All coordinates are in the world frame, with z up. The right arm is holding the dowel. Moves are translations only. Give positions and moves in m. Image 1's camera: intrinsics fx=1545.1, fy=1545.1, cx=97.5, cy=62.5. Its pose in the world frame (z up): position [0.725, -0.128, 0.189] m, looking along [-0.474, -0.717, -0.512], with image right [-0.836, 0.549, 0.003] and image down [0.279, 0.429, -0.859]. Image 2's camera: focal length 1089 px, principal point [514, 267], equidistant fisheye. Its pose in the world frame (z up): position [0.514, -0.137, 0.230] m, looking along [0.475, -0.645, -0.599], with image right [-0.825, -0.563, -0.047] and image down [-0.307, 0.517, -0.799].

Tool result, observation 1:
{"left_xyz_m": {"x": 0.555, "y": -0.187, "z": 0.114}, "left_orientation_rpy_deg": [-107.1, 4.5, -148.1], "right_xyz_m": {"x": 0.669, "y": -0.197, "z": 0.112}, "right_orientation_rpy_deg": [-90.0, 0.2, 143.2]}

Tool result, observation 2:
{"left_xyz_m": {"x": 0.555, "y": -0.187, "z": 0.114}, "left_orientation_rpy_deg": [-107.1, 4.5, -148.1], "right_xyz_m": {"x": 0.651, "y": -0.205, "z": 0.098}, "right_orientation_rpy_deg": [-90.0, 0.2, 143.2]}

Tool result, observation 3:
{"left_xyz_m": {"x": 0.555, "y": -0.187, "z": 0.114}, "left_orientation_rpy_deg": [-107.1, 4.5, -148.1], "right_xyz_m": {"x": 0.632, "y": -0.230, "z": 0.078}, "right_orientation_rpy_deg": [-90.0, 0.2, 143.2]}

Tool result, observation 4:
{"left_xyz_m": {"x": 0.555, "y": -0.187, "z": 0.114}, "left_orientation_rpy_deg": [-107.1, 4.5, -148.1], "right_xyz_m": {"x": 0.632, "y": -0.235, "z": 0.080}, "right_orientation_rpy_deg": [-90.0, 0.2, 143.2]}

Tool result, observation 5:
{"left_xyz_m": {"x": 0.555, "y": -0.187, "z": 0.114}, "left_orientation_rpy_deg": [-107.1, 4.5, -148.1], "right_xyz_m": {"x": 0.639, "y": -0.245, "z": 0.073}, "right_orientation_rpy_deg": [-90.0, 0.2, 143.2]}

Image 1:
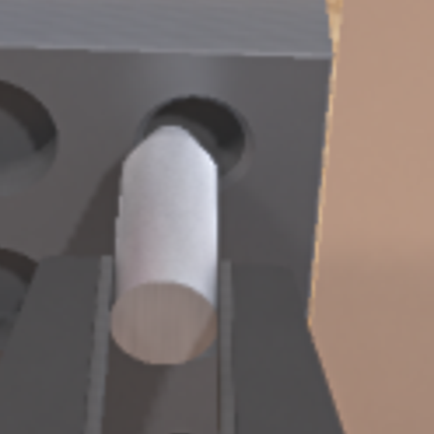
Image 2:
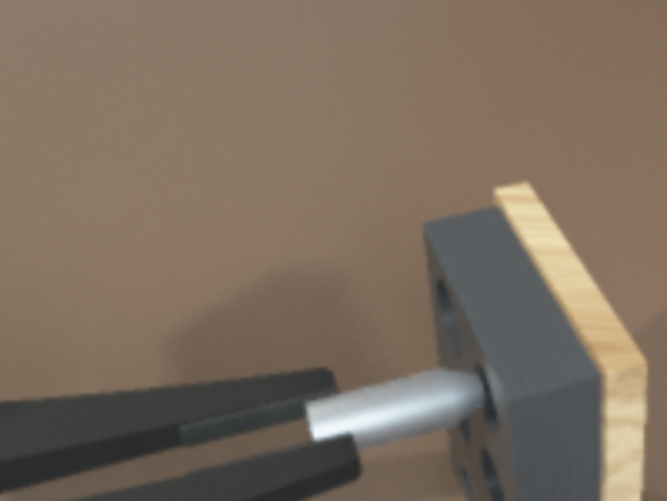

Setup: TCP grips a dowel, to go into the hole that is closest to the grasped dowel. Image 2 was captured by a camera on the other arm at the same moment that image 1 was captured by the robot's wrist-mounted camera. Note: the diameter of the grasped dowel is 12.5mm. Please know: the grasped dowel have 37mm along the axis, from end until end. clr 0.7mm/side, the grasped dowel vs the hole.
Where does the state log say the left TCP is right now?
{"x": 0.555, "y": -0.187, "z": 0.114}

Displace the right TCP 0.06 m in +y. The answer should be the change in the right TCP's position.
{"x": 0.000, "y": 0.060, "z": 0.000}

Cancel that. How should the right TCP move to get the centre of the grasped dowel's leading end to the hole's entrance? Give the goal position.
{"x": 0.636, "y": -0.243, "z": 0.073}

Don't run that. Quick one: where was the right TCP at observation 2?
{"x": 0.651, "y": -0.205, "z": 0.098}

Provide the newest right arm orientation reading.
[-90.0, 0.2, 143.2]
